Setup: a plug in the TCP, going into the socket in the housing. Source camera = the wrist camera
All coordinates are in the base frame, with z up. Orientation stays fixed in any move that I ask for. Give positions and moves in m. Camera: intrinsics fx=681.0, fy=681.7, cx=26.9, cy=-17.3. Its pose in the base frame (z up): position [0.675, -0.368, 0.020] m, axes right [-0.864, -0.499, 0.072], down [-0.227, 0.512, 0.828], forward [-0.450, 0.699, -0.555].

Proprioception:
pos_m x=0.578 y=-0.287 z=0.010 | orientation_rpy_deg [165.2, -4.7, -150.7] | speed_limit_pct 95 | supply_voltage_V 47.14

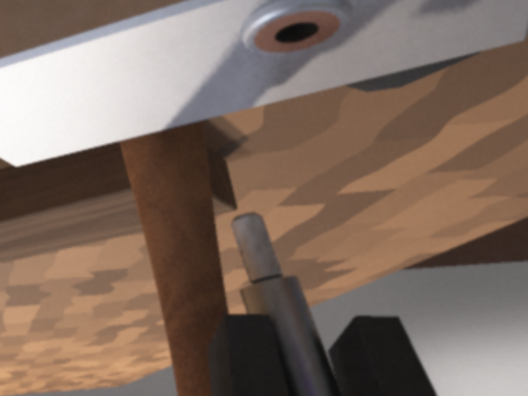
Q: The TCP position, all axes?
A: x=0.578 y=-0.287 z=0.010
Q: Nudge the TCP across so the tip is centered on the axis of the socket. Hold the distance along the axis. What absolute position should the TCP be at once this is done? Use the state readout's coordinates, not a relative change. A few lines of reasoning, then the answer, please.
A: Now at x=0.578 y=-0.287 z=0.010
Move by x=0.019 y=-0.033 z=0.000
x: 0.578 + 0.019 = 0.597
y: -0.287 - 0.033 = -0.320
z: 0.010 + 0.000 = 0.010
=> x=0.597 y=-0.320 z=0.010
